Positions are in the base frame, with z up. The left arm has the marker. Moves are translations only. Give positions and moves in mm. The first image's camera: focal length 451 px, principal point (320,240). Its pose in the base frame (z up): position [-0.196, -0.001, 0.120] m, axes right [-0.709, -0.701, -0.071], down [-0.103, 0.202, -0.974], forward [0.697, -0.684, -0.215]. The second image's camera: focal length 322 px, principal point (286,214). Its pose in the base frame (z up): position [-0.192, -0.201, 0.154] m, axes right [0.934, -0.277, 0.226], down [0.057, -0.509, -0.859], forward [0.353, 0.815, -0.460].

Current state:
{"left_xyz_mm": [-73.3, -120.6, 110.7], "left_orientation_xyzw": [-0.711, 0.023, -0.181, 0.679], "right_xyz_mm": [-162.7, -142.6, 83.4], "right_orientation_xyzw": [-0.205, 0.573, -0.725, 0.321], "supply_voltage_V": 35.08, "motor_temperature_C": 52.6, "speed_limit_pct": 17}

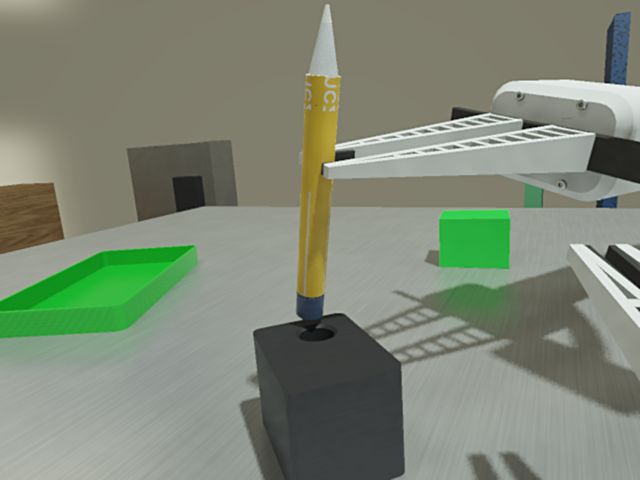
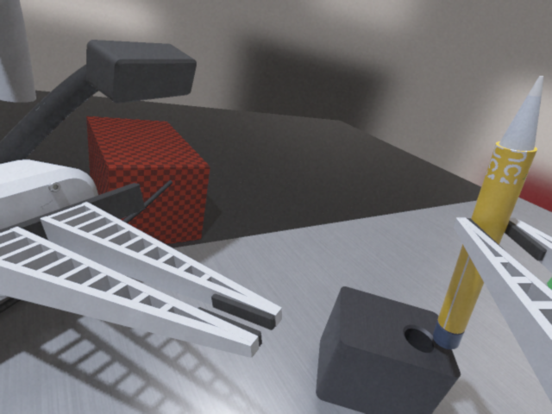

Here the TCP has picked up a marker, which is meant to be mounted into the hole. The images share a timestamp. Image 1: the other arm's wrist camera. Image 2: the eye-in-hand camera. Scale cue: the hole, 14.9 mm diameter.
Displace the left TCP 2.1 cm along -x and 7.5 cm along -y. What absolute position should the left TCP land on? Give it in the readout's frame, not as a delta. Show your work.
Now at [-73.3, -120.6, 110.7]
Move by [-21.0, -75.0, 0.0]
x: -73.3 - 21.0 = -94.3
y: -120.6 - 75.0 = -195.6
z: 110.7 + 0.0 = 110.7
=> [-94.3, -195.6, 110.7]
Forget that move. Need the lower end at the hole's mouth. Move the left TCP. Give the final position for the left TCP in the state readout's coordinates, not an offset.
[-82.7, -115.2, 106.7]
